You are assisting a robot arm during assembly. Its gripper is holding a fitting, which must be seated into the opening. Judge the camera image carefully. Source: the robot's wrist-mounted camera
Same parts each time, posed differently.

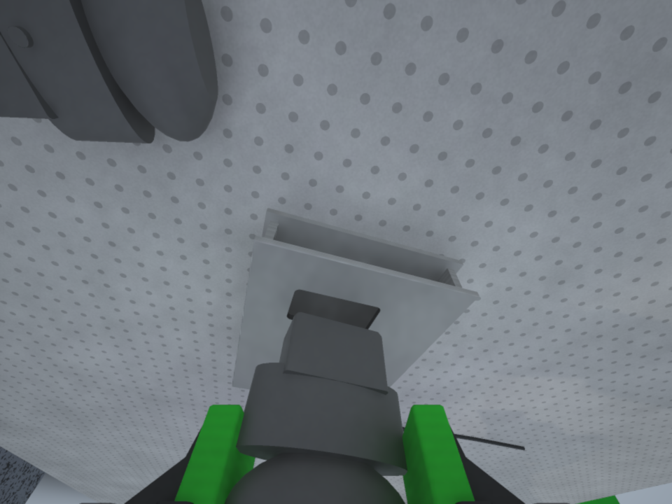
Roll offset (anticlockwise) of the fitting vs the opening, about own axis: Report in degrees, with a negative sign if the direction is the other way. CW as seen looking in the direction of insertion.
-3.2
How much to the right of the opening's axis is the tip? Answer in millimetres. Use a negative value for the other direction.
0.1
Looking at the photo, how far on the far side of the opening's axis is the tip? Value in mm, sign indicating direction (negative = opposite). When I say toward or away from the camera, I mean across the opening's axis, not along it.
-0.5
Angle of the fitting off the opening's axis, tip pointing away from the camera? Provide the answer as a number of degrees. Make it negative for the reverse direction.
0.0
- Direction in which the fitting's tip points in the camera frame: [0.04, -0.63, 0.78]
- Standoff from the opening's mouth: 9.4 mm

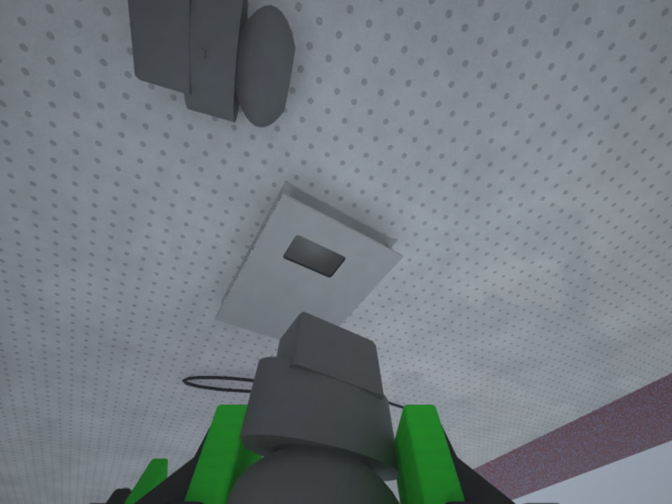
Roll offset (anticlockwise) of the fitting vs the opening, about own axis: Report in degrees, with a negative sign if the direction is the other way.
0.0
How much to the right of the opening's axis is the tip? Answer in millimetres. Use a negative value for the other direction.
4.8
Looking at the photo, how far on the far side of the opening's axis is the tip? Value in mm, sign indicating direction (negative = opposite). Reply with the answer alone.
-11.5
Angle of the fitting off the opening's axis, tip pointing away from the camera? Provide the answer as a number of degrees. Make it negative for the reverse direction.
2.1
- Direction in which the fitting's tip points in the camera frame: [0.00, -0.54, 0.84]
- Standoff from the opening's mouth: 64.7 mm

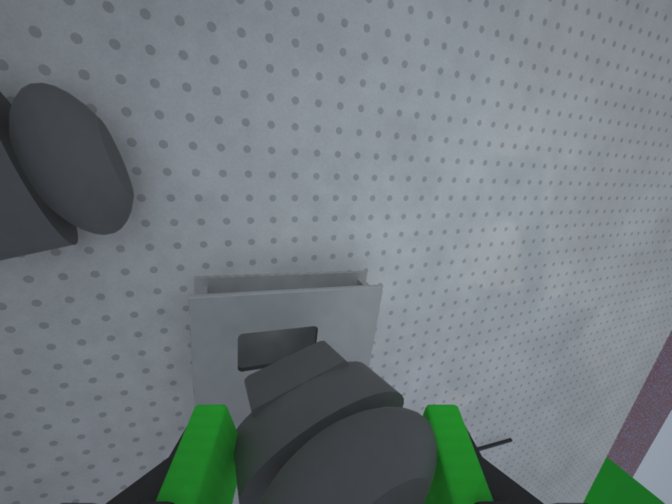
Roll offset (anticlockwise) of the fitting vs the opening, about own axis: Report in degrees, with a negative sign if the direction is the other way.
16.7
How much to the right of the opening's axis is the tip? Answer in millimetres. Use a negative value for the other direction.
2.0
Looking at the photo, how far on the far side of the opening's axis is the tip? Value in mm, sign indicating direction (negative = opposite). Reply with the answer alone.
0.4
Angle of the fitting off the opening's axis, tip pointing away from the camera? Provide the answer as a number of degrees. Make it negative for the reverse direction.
14.1
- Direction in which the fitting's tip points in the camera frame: [-0.41, -0.04, 0.91]
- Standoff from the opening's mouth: 16.6 mm

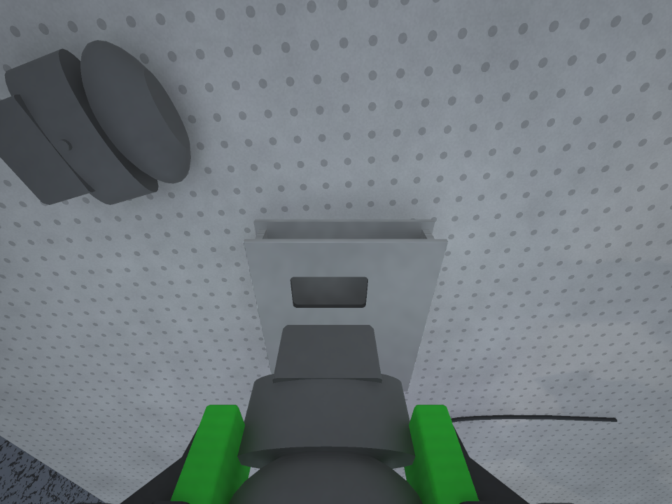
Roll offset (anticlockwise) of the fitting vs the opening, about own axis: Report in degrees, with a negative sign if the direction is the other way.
0.0
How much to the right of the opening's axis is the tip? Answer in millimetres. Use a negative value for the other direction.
0.0
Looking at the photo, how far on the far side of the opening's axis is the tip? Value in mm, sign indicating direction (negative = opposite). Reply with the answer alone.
0.0
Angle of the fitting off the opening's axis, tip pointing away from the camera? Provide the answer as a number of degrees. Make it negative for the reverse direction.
0.0
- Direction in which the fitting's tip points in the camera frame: [0.00, -0.54, 0.84]
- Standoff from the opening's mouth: 24.4 mm

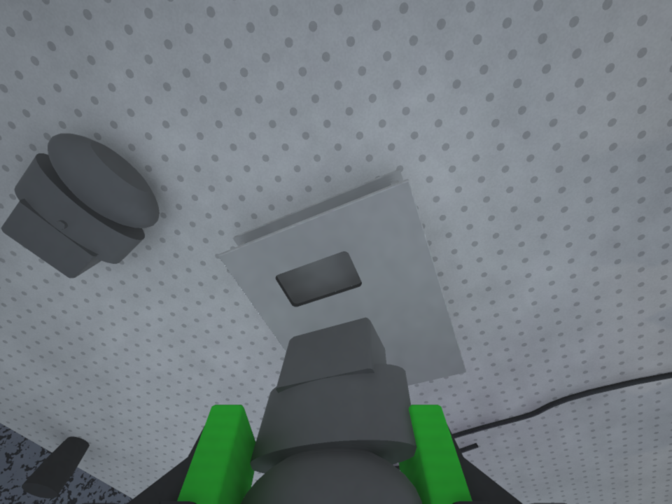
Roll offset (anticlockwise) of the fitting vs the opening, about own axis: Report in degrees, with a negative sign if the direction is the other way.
1.1
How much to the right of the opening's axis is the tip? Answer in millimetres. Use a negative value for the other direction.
9.0
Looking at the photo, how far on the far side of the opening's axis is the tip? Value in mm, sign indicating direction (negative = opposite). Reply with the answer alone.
10.3
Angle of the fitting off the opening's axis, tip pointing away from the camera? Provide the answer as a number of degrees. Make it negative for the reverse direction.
-2.8
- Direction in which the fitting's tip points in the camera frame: [0.08, -0.51, 0.86]
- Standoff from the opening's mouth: 22.2 mm

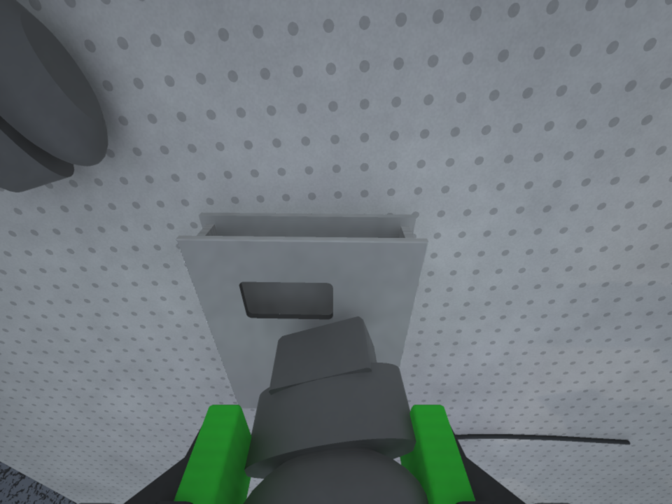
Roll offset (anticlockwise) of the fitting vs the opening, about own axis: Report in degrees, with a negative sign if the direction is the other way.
19.0
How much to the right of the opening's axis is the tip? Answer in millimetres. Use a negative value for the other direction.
15.6
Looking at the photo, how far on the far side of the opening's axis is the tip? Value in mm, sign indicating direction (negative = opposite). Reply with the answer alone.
8.9
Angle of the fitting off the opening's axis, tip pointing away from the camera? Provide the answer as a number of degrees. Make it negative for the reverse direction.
2.0
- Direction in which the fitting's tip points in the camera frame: [-0.02, -0.53, 0.85]
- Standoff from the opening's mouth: 8.0 mm

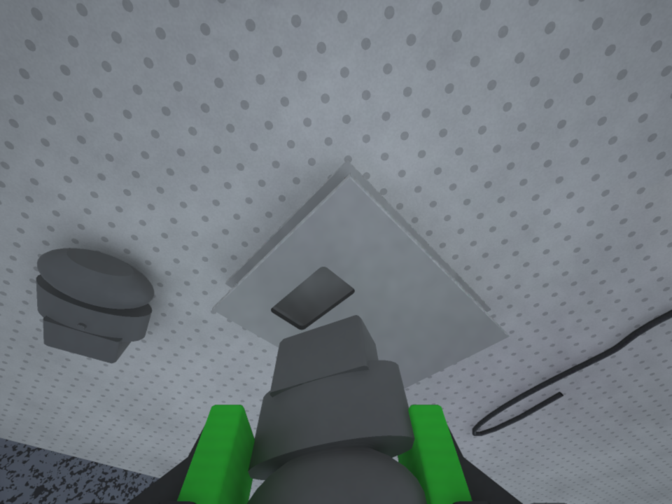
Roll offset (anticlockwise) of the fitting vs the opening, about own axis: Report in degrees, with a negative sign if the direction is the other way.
-21.2
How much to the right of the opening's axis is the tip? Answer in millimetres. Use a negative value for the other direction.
6.9
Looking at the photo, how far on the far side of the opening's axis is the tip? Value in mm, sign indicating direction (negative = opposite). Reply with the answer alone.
3.6
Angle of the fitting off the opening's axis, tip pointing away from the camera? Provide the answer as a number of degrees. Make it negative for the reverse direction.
1.7
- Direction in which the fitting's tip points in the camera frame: [-0.01, -0.52, 0.85]
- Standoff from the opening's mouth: 16.1 mm
